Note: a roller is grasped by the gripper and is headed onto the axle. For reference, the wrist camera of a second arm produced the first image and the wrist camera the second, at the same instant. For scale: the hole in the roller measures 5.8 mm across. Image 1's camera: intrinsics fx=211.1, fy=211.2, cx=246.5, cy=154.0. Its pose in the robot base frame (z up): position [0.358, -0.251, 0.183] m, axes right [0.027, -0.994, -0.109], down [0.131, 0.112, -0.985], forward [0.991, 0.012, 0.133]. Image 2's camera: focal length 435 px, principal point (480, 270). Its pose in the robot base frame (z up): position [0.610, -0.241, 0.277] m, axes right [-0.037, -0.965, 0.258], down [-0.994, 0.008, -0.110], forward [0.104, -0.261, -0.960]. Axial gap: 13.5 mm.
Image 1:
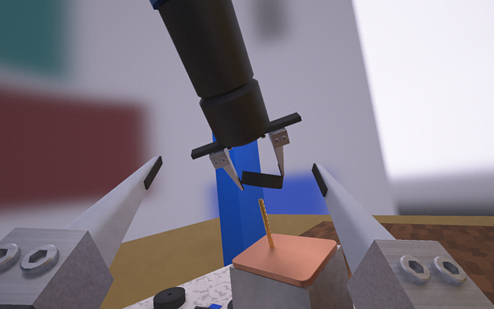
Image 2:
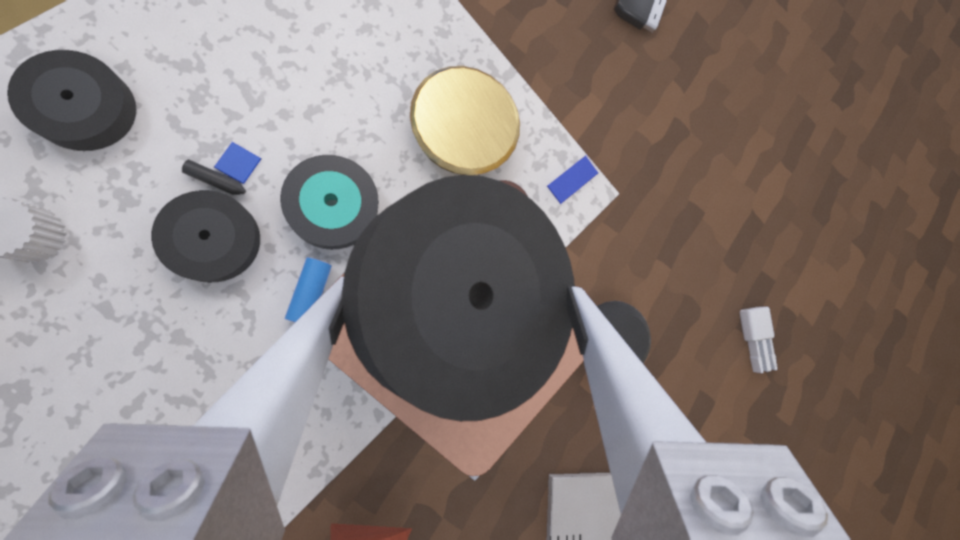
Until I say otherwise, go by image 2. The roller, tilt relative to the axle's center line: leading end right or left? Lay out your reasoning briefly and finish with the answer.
Leading end at (450, 296)
10 mm back along its center line: (469, 296)
If it were straight, that would be at (453, 300)
The difference has a component of 16.7 px right
At about 4.69 px/mm, that's 16.7 / 4.69 = 3.6 mm
Its rear end leans asin(3.6 / 10) = 21° that way, so its leading end points left
=> Left
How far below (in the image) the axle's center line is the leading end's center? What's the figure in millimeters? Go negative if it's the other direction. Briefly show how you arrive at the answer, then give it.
Leading end at (450, 296), axle at (428, 323)
Gap along the axis ≈ 13.5 mm
Pushed straight on, it lands at (446, 292)
Its miss has a component of 31.2 px up in the image
Scale that way ≈ 3.78 px/mm
Offset = 31.2 / 3.78 = 8.3 mm
=> -8.3
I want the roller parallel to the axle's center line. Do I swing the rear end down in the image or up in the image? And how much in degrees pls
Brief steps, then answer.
Leading end at (450, 296)
10 mm back along its center line: (469, 296)
If it were straight, that would be at (453, 300)
The difference has a component of 4.1 px up in the image
At about 4.7 px/mm, that's 4.1 / 4.7 = 0.9 mm
Its rear end leans asin(0.9 / 10) = 5° that way, so its leading end points down in the image
=> Down, 5 deg
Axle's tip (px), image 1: (260, 199)
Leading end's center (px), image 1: (261, 185)
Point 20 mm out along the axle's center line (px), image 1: (256, 182)
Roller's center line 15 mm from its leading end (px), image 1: (262, 173)
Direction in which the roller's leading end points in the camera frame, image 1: [-0.13, 0.99, -0.08]
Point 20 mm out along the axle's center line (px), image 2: (430, 337)
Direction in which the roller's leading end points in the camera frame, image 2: [-0.48, 0.06, 0.87]
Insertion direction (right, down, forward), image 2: [-0.14, -0.03, 0.99]
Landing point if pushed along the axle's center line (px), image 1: (264, 196)
